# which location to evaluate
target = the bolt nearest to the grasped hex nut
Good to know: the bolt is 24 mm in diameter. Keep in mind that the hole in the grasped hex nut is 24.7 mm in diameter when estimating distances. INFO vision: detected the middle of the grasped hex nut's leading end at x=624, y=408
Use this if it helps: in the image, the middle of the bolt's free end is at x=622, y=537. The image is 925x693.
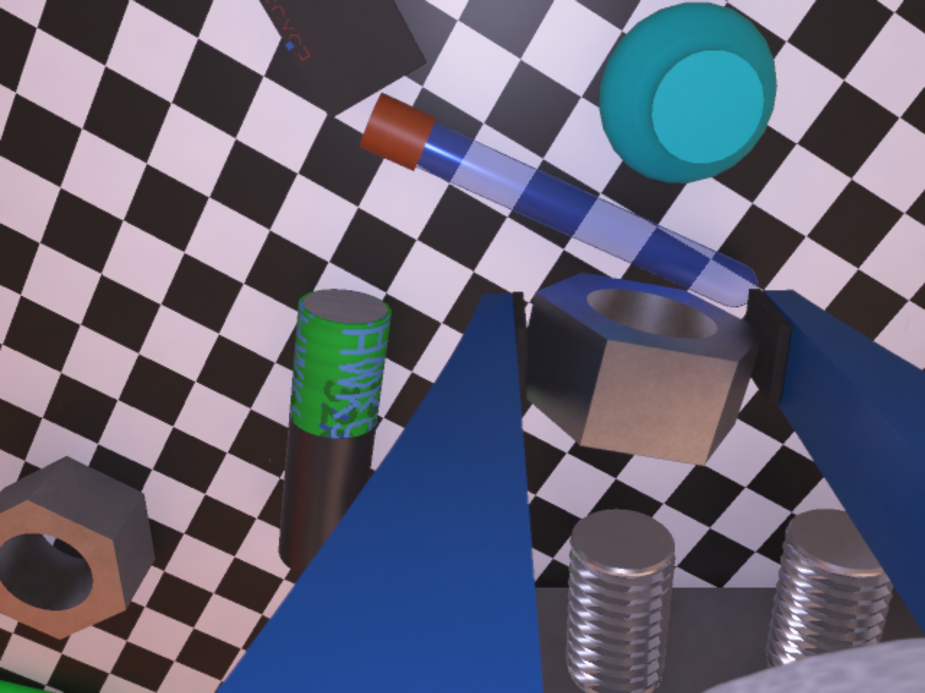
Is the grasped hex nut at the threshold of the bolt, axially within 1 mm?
No
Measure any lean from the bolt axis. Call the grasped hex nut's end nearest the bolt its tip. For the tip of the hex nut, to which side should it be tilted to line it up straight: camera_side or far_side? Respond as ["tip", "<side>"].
["tip", "far_side"]
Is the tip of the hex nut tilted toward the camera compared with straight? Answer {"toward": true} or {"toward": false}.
{"toward": true}
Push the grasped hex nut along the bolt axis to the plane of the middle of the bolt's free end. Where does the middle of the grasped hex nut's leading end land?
x=614, y=562
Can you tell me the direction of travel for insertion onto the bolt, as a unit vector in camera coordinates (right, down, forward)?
[0.02, 0.91, 0.41]
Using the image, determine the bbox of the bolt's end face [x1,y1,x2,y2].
[574, 509, 672, 569]
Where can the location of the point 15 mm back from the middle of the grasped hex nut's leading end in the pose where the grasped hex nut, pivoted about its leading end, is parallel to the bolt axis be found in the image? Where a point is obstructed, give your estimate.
x=629, y=338
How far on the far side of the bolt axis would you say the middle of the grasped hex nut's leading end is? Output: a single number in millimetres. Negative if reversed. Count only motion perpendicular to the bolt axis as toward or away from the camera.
-8.8
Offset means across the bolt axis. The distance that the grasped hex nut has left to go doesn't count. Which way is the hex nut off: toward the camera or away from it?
Toward the camera, 8.8 mm.
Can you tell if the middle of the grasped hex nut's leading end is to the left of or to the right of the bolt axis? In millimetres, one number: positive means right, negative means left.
-1.4
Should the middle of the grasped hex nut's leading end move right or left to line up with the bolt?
Right
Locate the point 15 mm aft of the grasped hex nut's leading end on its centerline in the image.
x=644, y=338
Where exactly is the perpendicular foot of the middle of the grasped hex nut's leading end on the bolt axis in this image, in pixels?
x=633, y=388
